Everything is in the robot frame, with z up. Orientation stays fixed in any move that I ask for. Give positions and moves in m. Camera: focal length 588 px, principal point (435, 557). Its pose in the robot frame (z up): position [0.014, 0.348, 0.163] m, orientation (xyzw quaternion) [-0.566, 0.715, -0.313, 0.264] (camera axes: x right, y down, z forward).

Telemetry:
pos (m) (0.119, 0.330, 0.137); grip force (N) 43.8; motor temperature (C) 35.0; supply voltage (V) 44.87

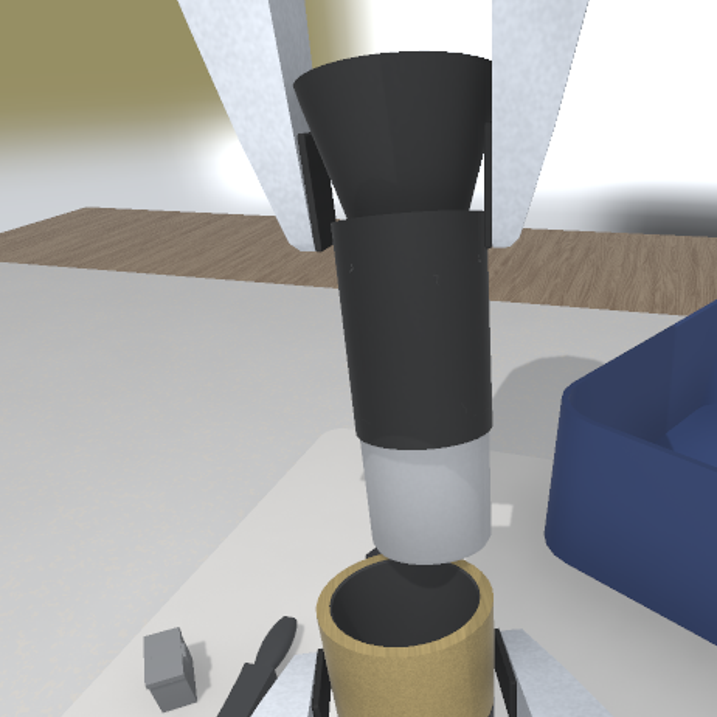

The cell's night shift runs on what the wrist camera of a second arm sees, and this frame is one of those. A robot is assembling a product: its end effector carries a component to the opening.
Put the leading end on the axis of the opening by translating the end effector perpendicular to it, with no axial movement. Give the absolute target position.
(0.104, 0.339, 0.139)
